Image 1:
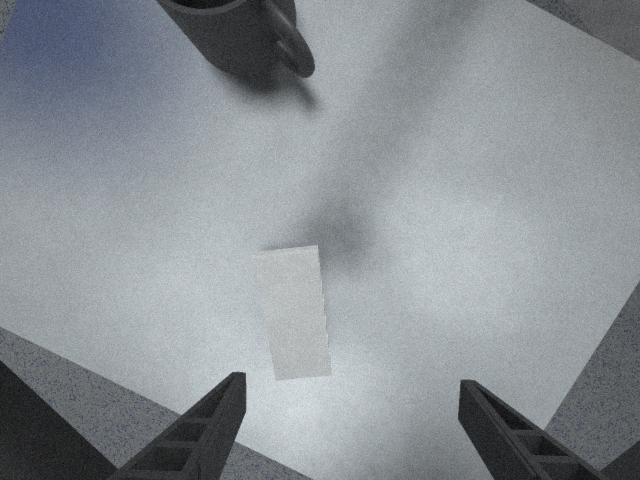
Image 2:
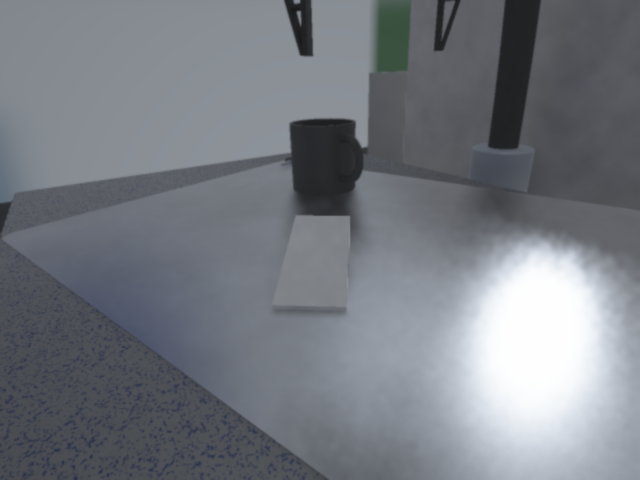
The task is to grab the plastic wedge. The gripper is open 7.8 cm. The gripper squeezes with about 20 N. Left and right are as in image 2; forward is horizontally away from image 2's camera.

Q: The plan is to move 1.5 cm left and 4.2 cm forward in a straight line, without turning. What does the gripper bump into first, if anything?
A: Nothing
